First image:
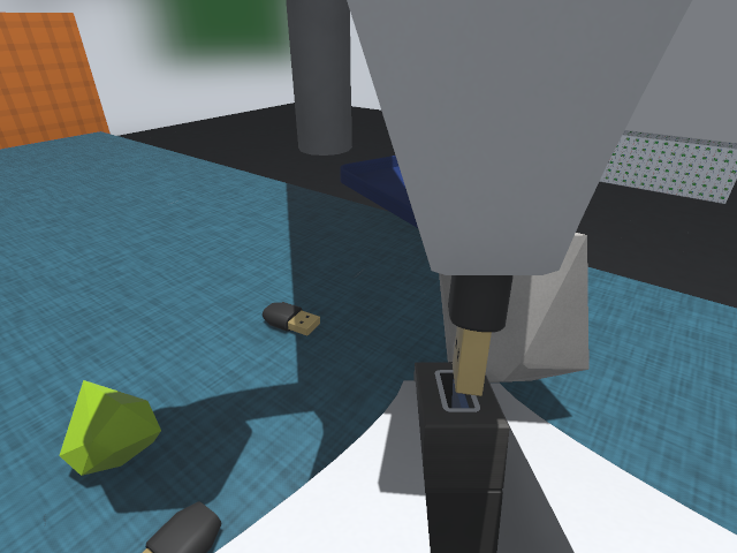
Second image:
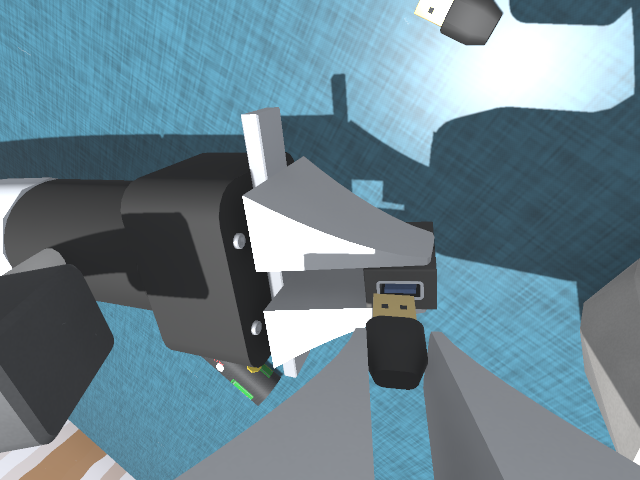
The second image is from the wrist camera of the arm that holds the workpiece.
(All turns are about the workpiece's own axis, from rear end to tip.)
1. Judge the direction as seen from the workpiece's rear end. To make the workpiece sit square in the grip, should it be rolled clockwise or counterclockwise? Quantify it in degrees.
Clockwise, 1 deg
